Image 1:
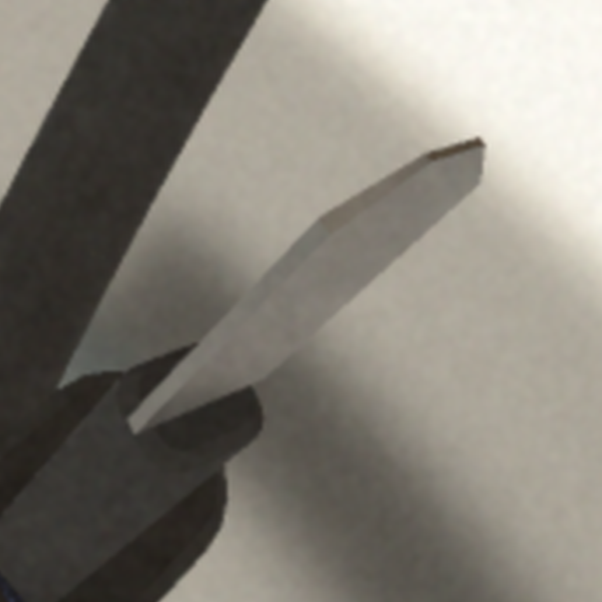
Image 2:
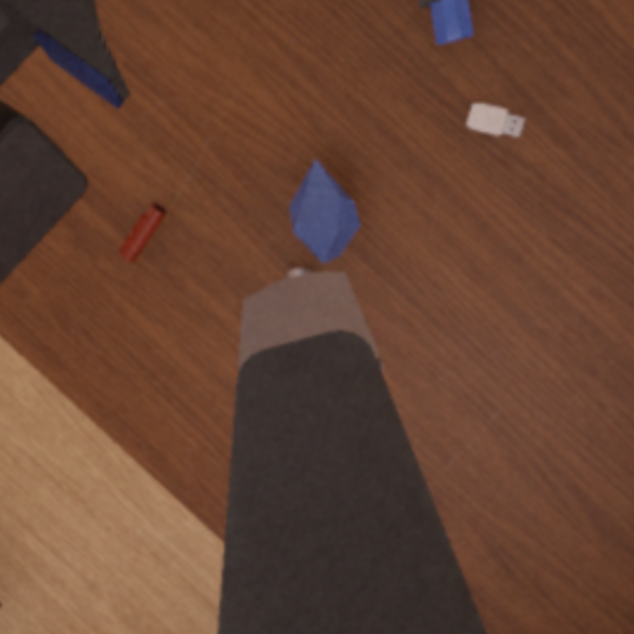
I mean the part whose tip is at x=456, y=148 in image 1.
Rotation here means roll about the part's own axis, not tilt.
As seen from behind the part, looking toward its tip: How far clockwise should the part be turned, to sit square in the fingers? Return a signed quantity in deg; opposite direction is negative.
16
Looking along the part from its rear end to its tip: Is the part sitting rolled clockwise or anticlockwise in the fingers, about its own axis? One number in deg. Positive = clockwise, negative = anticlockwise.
-16
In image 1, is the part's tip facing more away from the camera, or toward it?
Toward
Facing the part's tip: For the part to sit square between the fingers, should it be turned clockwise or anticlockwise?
Anticlockwise
